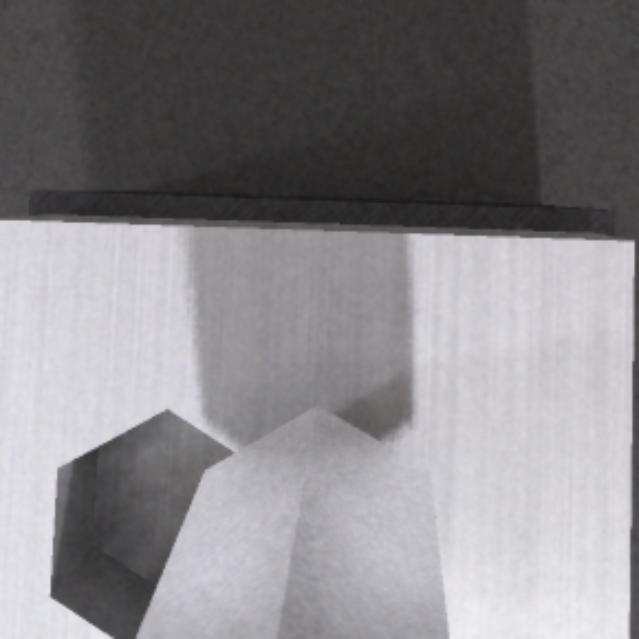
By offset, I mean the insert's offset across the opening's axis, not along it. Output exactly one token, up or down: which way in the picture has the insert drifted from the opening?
up
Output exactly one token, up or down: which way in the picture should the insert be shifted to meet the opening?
down
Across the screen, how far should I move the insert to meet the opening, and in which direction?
17.3 mm to the left
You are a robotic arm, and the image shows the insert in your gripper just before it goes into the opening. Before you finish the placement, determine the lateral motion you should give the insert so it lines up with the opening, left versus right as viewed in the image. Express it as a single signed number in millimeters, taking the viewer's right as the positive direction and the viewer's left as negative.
-17.3 mm
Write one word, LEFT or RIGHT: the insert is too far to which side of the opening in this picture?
RIGHT
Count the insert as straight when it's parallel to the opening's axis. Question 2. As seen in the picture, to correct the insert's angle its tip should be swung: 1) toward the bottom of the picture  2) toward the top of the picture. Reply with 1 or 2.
1
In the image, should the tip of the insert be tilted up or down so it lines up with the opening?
down
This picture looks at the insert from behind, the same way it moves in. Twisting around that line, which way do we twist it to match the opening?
Clockwise.
